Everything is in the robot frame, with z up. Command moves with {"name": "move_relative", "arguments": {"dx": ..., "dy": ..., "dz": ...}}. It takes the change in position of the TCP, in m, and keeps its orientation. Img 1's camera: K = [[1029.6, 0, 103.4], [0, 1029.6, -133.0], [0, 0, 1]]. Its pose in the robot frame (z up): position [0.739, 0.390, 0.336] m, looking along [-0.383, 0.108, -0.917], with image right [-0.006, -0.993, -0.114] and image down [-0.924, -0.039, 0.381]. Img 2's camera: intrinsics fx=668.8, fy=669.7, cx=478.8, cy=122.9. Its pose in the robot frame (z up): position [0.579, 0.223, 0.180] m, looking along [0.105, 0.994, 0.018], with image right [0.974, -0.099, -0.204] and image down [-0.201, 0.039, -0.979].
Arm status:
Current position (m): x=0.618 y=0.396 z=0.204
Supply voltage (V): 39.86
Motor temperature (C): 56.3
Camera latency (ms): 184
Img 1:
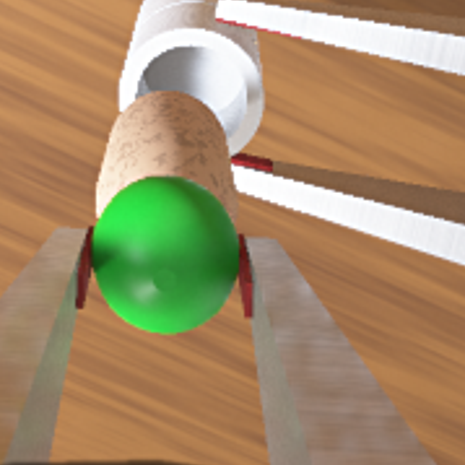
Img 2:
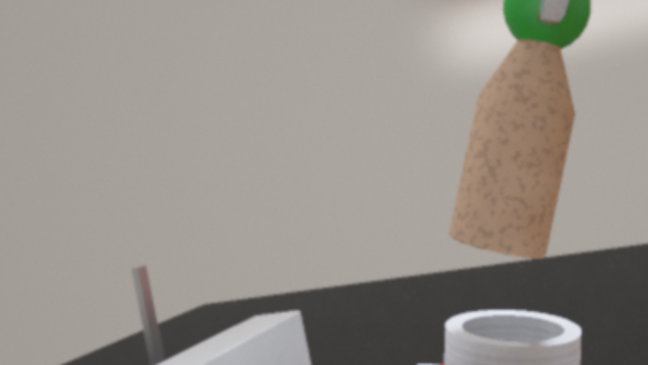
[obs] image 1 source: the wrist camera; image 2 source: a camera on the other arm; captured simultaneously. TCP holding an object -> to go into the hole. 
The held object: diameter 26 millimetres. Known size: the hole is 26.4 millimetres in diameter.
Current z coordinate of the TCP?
0.204
